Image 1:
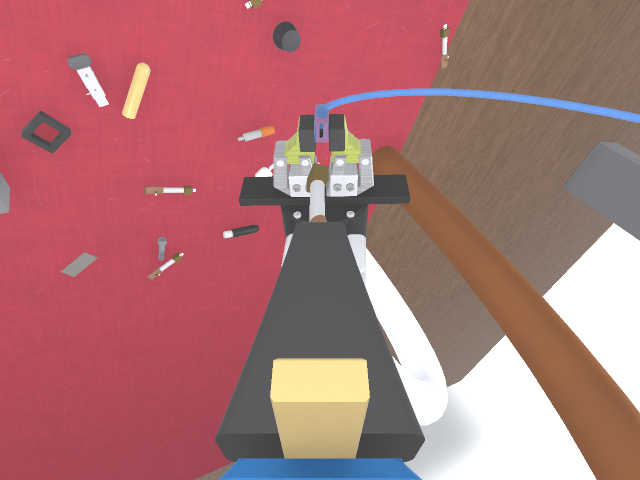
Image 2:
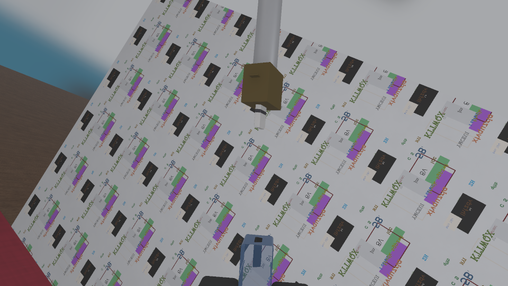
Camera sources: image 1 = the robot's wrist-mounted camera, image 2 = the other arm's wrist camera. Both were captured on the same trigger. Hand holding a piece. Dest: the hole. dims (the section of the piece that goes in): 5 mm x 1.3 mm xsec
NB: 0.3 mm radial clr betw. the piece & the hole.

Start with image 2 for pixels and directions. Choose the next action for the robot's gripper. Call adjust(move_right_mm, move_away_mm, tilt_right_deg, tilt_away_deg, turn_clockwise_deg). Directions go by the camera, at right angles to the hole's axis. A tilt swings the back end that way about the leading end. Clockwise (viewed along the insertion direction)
adjust(1.5, 1.9, -1, 2, -21)
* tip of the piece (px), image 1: (317, 165)
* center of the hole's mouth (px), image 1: (321, 133)
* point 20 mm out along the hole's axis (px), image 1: (320, 152)
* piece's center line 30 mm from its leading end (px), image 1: (317, 206)
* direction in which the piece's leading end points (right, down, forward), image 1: [0.00, -0.72, 0.69]
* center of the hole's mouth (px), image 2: (258, 239)
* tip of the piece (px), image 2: (259, 128)
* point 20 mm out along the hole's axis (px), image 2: (263, 162)
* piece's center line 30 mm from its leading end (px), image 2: (268, 19)
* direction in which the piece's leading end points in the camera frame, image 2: [-0.08, 0.99, -0.07]
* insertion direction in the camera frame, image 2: [-0.07, 0.99, -0.12]
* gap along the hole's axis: 28.9 mm
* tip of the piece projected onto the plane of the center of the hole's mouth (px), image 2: (252, 241)
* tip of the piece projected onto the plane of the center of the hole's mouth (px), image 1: (318, 136)
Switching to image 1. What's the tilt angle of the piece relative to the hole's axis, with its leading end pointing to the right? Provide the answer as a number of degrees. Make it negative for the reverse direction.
-1
